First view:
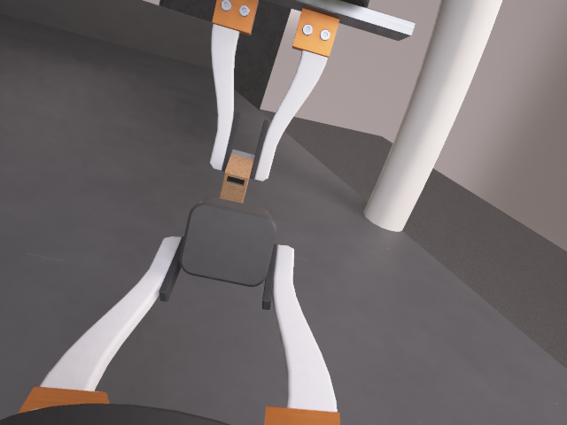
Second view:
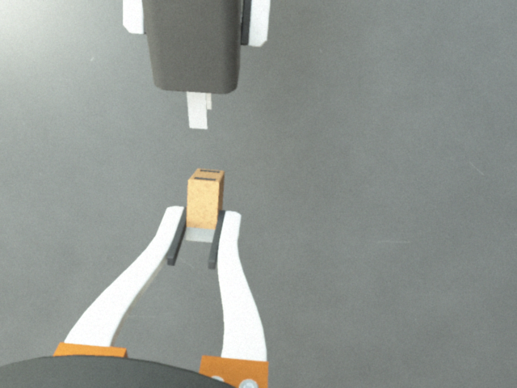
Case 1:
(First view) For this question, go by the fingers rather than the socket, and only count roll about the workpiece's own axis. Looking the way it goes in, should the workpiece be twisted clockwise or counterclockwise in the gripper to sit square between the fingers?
It should be twisted counterclockwise in the gripper.
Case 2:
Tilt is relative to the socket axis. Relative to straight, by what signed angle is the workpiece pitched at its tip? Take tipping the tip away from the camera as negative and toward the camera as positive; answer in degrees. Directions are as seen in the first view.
-29°
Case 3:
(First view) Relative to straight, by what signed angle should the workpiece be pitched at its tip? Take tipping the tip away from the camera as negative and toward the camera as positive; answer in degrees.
+29°
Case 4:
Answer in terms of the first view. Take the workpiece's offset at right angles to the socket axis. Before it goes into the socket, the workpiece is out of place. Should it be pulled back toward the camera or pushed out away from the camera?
Pulled back
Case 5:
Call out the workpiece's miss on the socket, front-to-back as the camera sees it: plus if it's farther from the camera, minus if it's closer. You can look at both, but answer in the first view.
+3 mm
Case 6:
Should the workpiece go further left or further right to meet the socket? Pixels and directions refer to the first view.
left
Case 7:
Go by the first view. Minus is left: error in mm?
4 mm
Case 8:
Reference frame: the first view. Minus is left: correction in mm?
-4 mm
